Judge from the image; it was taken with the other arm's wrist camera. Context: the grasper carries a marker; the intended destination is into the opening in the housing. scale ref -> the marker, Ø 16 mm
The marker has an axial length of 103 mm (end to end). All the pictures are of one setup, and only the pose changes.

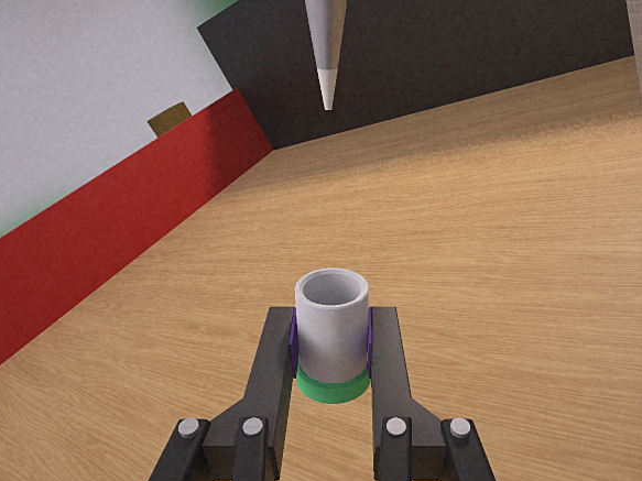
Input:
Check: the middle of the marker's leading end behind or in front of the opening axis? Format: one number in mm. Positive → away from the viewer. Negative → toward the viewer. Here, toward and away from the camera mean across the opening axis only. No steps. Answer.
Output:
0.0
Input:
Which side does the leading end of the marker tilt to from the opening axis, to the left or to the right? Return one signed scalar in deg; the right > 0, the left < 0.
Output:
0
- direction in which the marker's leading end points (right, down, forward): [-0.01, 0.85, 0.52]

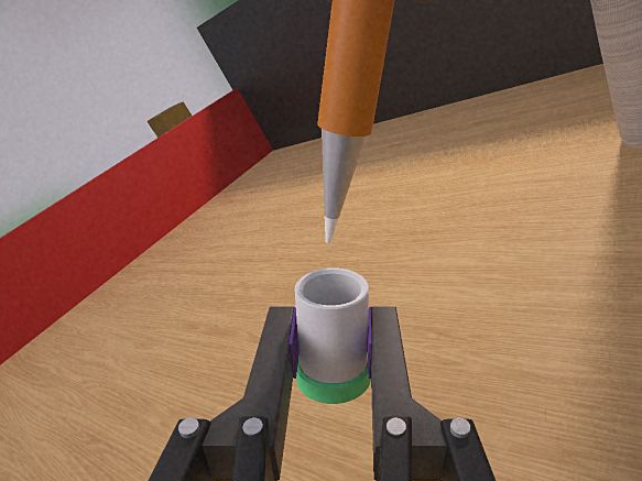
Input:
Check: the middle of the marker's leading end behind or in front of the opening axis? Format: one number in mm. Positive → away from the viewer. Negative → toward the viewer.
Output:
22.8
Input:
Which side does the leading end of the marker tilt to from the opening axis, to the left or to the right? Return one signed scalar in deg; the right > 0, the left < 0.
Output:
-9
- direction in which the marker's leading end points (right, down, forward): [-0.16, 0.86, 0.49]

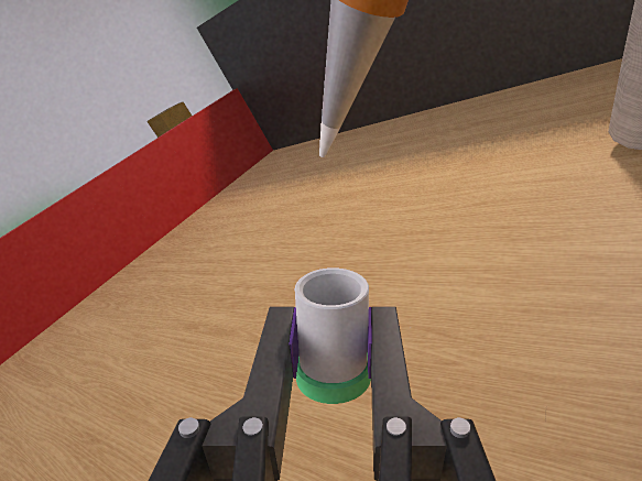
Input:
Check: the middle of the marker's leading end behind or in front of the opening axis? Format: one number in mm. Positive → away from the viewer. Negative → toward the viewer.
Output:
-2.3
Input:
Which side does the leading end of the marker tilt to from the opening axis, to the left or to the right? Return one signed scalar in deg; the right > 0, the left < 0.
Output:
-15
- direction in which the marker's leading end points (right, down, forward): [-0.28, 0.66, 0.70]

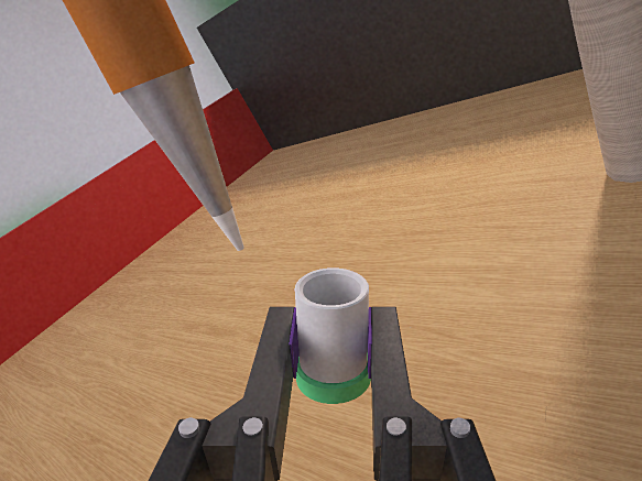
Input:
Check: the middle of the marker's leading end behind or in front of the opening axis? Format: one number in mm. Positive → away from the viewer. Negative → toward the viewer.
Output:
-23.1
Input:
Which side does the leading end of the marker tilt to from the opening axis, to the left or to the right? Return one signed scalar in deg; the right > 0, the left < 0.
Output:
19
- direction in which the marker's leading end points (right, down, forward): [0.33, 0.83, 0.44]

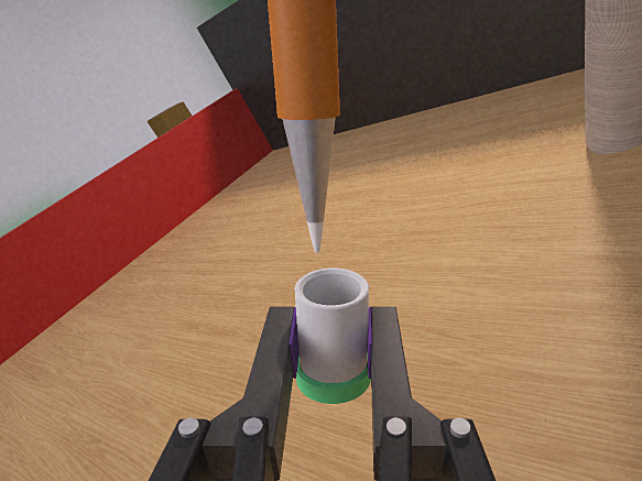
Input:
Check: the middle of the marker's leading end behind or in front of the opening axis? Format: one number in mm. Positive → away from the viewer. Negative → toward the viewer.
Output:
2.9
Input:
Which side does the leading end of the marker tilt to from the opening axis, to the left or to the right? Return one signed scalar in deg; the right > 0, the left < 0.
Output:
1
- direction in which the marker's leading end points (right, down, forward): [0.02, 0.91, 0.41]

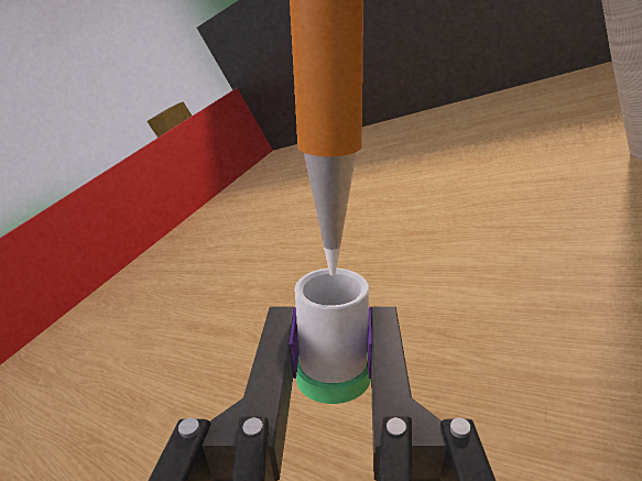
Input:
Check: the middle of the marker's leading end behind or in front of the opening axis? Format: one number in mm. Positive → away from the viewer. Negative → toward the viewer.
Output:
-0.1
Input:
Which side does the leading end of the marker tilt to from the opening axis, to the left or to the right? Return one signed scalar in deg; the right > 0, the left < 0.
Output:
0
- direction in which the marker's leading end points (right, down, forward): [-0.01, 0.85, 0.52]

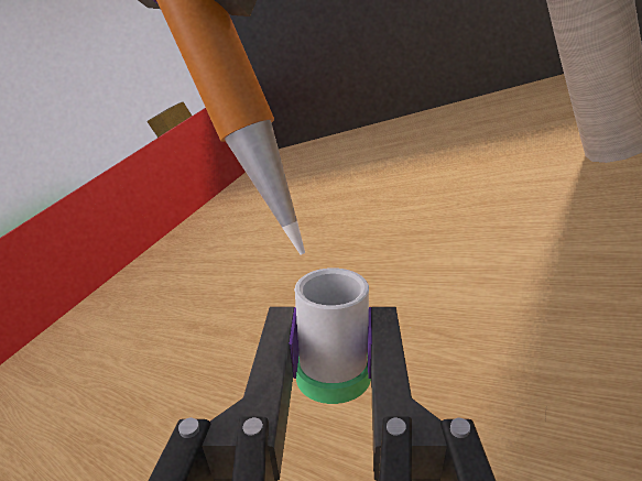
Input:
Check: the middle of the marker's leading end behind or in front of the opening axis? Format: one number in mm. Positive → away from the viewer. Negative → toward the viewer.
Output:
4.6
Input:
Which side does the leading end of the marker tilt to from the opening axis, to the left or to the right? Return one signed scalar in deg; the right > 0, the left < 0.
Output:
21
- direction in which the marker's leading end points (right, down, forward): [0.38, 0.90, 0.18]

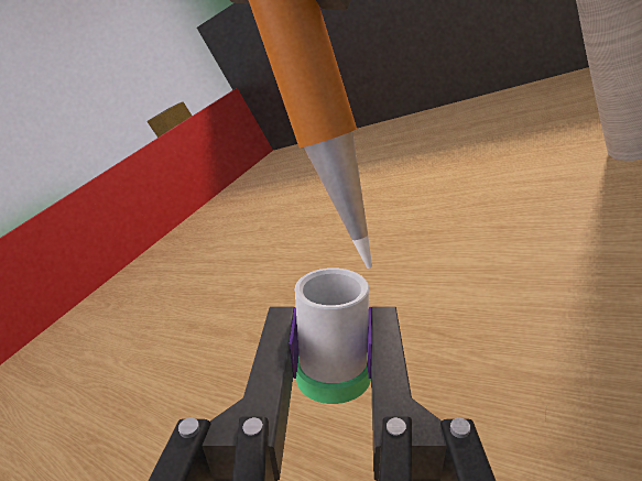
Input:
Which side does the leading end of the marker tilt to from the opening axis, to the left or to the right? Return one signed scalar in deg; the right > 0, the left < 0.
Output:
18
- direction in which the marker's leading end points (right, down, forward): [0.30, 0.90, 0.31]
